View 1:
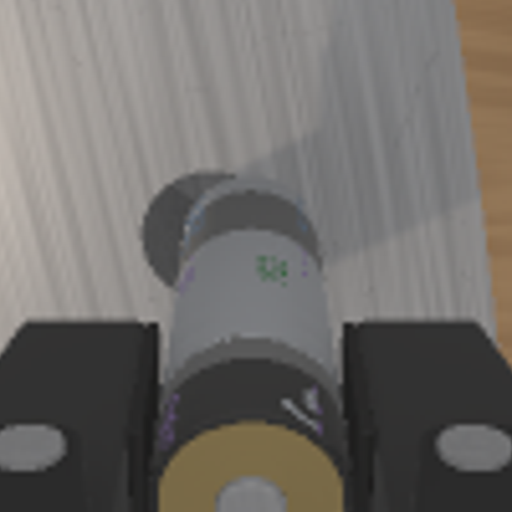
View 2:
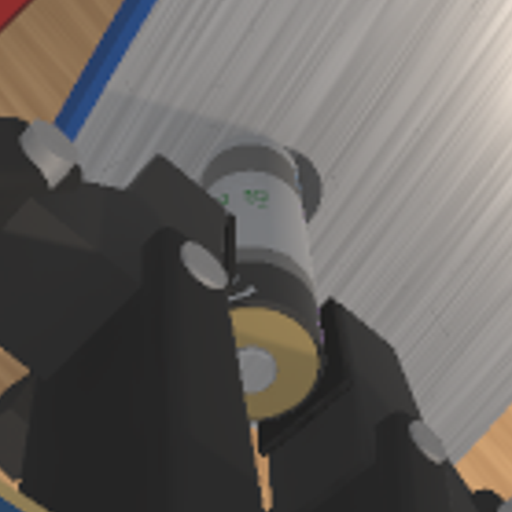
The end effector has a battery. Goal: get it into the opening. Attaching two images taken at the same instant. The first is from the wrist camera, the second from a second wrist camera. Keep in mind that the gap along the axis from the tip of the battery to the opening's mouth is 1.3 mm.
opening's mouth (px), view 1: [210, 237]
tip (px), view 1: [251, 238]
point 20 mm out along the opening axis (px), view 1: [203, 316]
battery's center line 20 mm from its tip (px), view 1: [251, 318]
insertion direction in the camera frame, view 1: [0.01, -0.35, 0.94]
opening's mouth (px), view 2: [272, 192]
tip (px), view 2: [249, 178]
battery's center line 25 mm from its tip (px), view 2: [250, 252]
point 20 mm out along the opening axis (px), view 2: [276, 249]
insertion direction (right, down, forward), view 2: [0.01, -0.35, 0.94]
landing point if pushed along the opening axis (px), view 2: [249, 175]
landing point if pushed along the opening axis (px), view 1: [251, 234]
